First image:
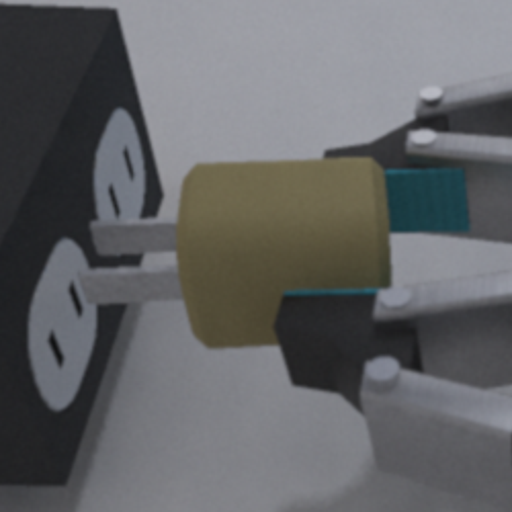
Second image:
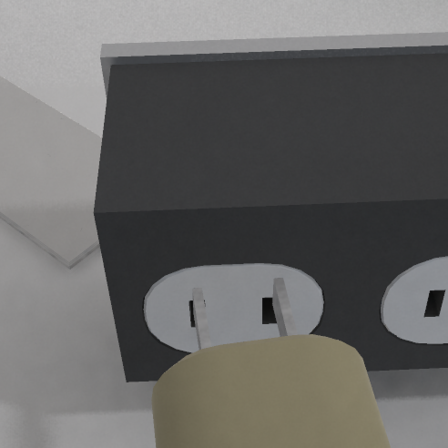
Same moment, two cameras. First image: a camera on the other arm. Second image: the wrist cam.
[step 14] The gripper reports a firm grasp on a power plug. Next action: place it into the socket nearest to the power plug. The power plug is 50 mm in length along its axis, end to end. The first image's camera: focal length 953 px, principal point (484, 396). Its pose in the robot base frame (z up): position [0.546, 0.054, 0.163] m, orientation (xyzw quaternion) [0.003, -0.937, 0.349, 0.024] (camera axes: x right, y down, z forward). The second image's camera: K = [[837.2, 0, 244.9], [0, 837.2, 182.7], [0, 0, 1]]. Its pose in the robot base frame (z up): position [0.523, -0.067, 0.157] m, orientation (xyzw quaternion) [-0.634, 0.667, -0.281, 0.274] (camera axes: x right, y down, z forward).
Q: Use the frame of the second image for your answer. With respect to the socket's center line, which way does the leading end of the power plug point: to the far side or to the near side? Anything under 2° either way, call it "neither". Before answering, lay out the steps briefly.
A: If it were straight, the power plug would be seen about 51° from end-on
It's seen about 52° from end-on
Its tail end leans 52 - 51 = 1° to the far side, so its leading end points to the near side
Answer: neither

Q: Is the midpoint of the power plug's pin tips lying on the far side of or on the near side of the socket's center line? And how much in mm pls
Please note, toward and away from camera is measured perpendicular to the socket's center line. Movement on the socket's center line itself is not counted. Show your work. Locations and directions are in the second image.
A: The second image: leading end at (237, 294), socket at (234, 312)
The first image: leading end at (88, 262), socket at (66, 324)
Let g be the gap along the axis, d the offset away from the second image's camera, and s the offset to the right in the second image
s ≈ 0.7 mm
In the second image it looks -2.8 mm out along the axis: 0.79 g + 0.61 d = -2.8
In the first image it looks -10.5 mm across the axis (down is positive): 0.69 d - 0.72 s = -10.5
Solving: g = 7.6 mm, d = -14.5 mm
Answer: Near side, 14.5 mm

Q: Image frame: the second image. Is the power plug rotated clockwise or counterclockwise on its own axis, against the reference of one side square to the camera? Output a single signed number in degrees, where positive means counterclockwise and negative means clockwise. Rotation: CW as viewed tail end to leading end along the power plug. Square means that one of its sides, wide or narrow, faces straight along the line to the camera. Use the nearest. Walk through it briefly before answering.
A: Across its leading end, its midline runs from (192, 299) to (281, 288)
Square to the camera, that would run from (193, 303) to (281, 285)
So it's rolled about 7° clockwise
Answer: -7

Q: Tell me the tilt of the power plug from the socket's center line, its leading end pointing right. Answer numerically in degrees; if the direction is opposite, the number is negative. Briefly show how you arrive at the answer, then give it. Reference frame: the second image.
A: Leading end at (237, 294)
20 mm back along its center line: (259, 405)
If it were straight, that would be at (243, 406)
The difference has a component of 16.7 px right
At about 7.14 px/mm, that's 16.7 / 7.14 = 2.3 mm
Its tail end leans asin(2.3 / 20) = 7° that way, so its leading end points left
Answer: -7
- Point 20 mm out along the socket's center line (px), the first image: (179, 327)
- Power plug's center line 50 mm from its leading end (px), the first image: (386, 248)
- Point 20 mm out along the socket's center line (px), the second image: (238, 413)
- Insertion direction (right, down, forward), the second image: [-0.05, -0.69, 0.72]
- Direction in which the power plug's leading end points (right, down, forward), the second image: [-0.16, -0.68, 0.71]
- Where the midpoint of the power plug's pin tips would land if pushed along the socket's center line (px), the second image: (235, 258)
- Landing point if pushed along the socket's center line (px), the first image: (42, 260)
